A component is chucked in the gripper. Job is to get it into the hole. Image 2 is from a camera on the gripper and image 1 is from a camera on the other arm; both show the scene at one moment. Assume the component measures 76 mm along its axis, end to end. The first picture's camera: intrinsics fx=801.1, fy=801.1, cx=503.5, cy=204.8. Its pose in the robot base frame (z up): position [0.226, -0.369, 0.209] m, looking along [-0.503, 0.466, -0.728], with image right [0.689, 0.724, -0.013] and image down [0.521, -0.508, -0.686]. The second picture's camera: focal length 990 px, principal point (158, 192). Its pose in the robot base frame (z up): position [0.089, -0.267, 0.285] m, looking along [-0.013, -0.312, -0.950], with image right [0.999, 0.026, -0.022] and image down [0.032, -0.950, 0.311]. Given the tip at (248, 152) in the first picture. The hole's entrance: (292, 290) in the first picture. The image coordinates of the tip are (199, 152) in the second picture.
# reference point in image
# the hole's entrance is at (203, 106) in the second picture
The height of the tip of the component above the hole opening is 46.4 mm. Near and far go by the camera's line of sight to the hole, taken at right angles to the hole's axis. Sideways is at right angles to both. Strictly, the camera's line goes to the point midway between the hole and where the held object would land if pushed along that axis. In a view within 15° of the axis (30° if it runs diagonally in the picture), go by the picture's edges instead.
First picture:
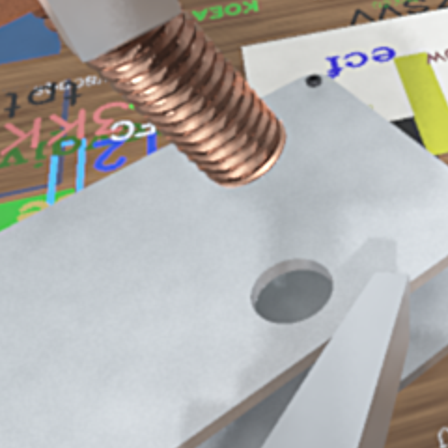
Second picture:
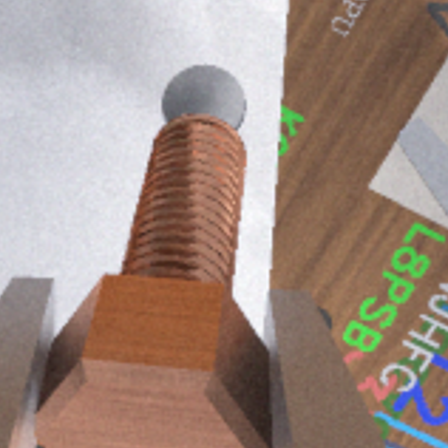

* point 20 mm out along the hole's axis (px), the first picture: (275, 239)
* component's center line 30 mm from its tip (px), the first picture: (158, 58)
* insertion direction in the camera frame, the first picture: [0.01, 0.69, 0.73]
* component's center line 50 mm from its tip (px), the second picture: (168, 324)
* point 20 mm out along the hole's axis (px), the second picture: (205, 126)
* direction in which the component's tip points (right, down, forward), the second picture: [0.13, -0.59, 0.79]
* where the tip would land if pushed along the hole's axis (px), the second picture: (196, 101)
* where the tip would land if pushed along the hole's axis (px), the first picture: (291, 283)
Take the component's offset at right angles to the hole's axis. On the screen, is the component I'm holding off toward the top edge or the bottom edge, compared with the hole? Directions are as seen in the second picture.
top
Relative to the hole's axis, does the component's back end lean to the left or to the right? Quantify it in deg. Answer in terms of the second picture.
left, 6 deg
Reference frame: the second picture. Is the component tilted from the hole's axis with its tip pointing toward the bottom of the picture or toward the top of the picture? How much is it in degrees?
up, 18 deg
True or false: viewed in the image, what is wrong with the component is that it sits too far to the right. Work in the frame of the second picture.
False
